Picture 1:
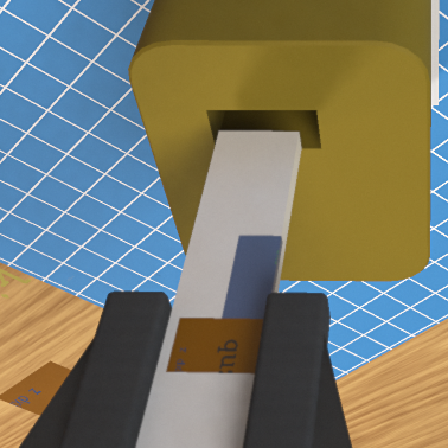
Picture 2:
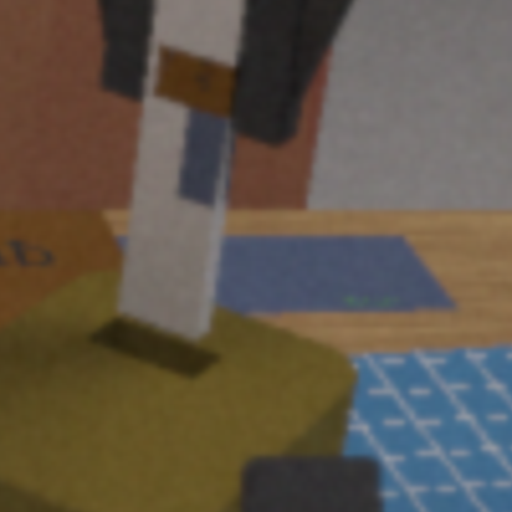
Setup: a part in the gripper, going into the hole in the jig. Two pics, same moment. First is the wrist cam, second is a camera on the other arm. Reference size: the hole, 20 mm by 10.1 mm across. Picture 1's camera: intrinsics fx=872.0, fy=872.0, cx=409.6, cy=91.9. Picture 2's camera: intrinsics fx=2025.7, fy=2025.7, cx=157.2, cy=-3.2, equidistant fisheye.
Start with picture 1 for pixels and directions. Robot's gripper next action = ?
It's lined up and straight, so guide it straight in.

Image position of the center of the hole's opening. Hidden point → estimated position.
(265,129)

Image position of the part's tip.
(261,135)

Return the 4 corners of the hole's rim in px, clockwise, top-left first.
(206,109), (316,110), (321,148), (215,148)

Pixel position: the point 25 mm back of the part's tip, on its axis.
(237,248)

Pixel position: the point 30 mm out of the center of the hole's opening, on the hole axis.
(237,264)

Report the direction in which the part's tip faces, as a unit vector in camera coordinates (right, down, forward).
[0.03, -0.68, 0.73]

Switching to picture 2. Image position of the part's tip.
(162,325)

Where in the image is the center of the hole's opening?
(154,347)

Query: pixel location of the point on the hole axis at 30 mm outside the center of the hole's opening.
(178,179)

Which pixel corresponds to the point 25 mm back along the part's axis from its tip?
(181,185)

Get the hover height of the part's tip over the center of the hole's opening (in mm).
3.3

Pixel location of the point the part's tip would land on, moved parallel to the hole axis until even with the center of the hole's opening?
(160,343)

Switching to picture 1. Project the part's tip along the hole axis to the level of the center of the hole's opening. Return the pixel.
(264,122)

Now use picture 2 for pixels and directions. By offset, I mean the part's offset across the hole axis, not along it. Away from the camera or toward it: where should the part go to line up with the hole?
Toward it

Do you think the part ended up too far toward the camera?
No
